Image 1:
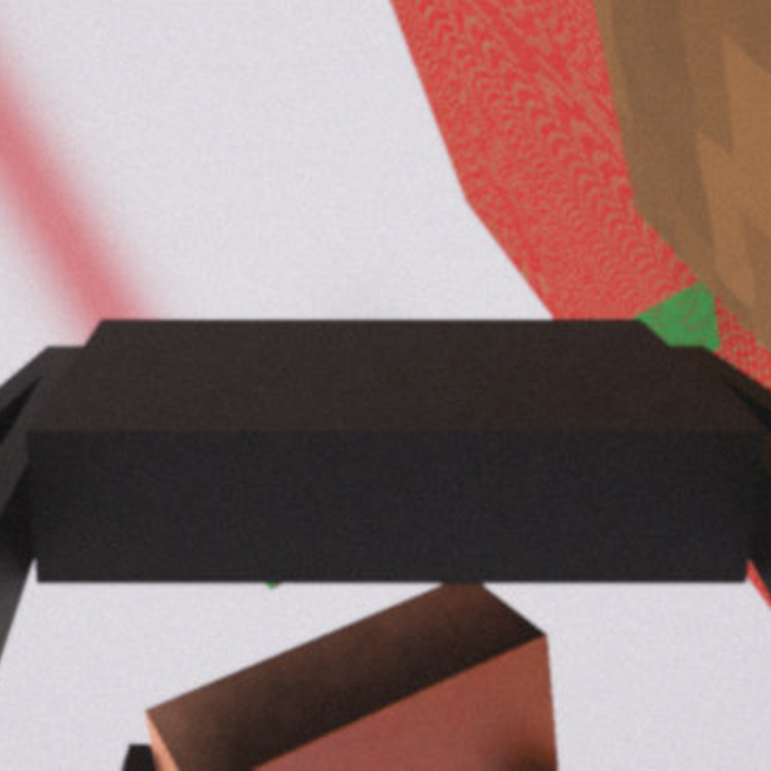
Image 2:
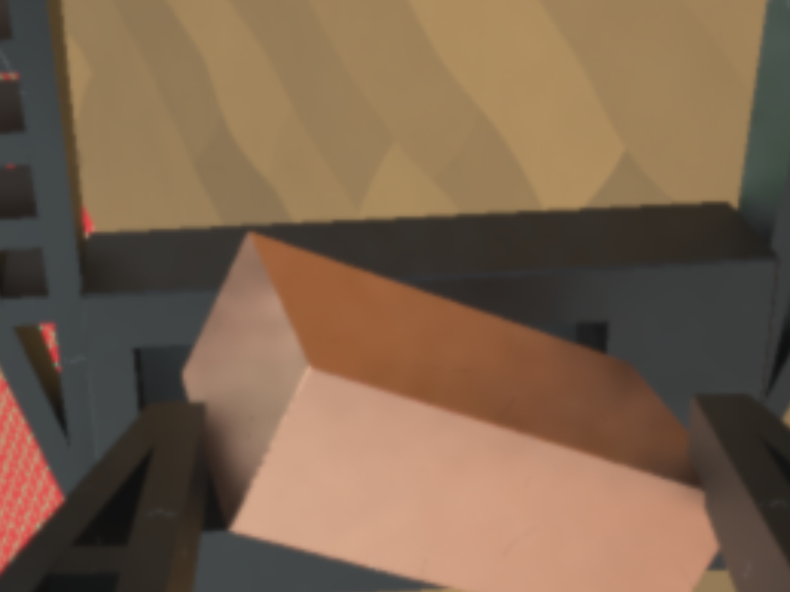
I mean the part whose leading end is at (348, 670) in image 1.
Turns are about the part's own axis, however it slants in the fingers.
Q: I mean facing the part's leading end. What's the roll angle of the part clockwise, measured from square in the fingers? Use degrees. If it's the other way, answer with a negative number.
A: -27
